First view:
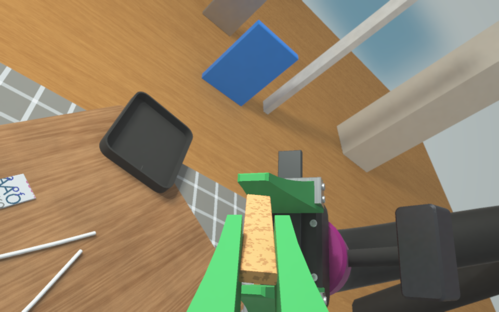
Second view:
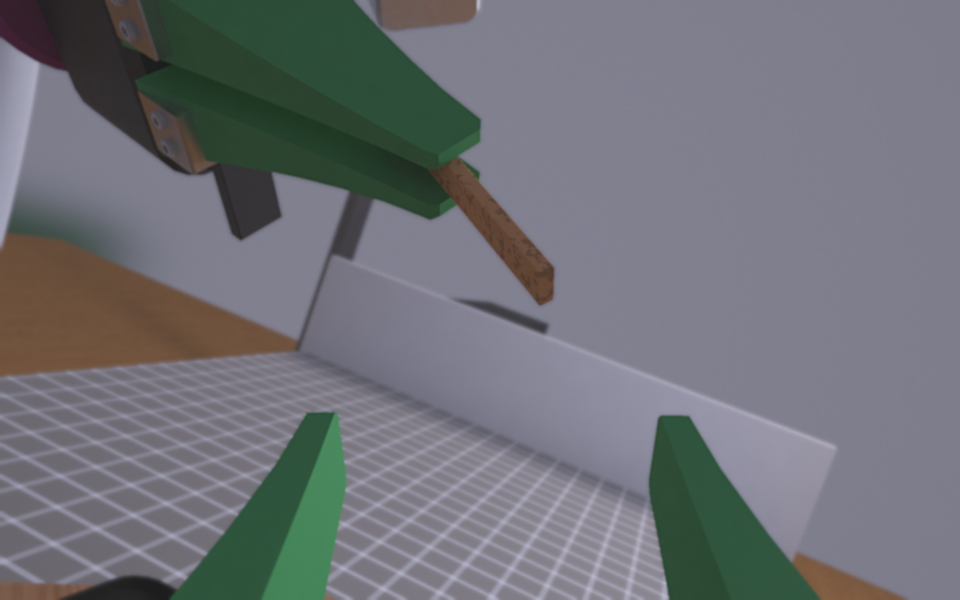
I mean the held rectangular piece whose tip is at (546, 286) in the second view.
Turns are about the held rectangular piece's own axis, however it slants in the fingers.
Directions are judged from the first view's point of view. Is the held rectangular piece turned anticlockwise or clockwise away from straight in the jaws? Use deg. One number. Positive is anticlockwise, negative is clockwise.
-5
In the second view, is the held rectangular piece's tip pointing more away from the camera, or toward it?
Toward
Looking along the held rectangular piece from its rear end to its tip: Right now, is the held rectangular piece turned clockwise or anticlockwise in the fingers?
Clockwise
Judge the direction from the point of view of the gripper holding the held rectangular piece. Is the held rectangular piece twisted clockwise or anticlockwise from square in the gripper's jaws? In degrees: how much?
5° clockwise
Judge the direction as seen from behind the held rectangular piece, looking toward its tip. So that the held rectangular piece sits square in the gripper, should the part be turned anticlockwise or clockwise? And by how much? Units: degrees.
5° anticlockwise
